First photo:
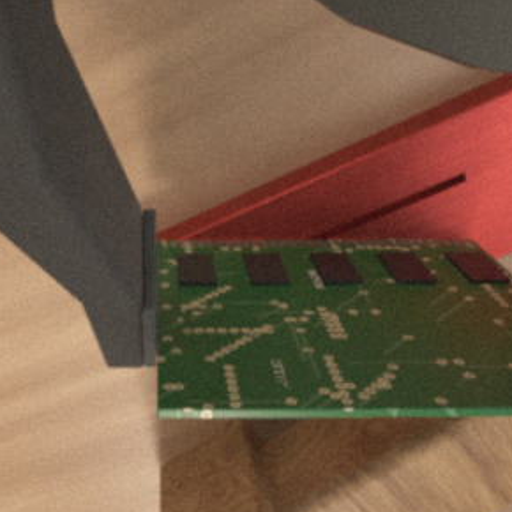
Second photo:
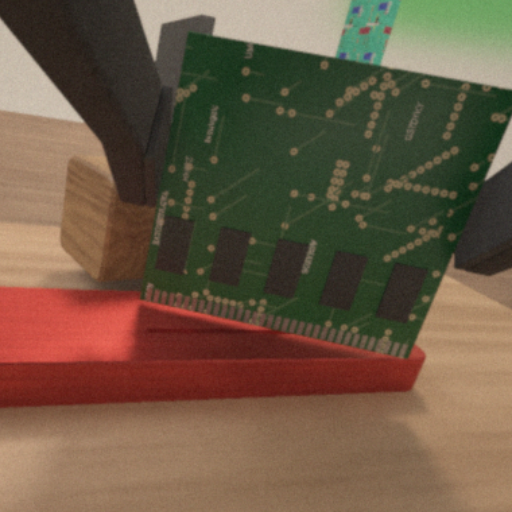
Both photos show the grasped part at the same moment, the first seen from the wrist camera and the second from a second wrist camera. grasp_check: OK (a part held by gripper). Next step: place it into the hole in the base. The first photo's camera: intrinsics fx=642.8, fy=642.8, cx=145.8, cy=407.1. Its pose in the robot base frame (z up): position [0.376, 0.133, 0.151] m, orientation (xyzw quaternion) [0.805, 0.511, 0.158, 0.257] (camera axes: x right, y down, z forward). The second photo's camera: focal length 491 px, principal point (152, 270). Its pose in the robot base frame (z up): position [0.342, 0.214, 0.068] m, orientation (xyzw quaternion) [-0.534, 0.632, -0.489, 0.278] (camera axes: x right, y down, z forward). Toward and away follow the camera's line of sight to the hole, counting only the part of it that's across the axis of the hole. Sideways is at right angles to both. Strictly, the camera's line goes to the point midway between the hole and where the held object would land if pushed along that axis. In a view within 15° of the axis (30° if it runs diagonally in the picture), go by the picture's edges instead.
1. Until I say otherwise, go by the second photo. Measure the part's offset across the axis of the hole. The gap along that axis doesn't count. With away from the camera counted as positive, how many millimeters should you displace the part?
1 mm
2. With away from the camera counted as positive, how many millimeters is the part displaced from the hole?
-1 mm
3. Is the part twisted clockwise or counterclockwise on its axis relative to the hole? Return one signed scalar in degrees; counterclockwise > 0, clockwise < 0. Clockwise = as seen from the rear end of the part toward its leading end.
-25
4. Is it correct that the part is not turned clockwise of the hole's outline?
No
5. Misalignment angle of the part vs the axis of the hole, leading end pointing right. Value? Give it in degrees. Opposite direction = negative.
0
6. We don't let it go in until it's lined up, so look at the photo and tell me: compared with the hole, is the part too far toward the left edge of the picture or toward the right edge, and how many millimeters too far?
Toward the left edge, 1 mm
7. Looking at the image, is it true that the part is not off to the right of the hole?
Yes
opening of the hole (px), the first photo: (304, 245)
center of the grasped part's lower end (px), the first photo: (312, 243)
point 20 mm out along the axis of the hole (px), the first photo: (323, 281)
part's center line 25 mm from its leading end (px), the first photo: (339, 290)
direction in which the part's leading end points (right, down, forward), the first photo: [0.01, -0.58, 0.82]
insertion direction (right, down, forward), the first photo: [0.01, -0.58, 0.82]
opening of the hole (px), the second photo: (274, 331)
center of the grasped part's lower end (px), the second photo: (270, 328)
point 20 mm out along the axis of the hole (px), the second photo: (296, 261)
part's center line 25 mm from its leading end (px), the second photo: (297, 238)
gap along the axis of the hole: 1 mm
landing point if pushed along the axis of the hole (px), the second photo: (269, 331)
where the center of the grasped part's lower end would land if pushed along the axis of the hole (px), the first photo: (311, 241)
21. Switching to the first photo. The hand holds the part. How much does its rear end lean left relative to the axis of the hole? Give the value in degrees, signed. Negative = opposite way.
0
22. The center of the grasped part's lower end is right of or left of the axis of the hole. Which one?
right
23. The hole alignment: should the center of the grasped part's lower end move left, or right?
left
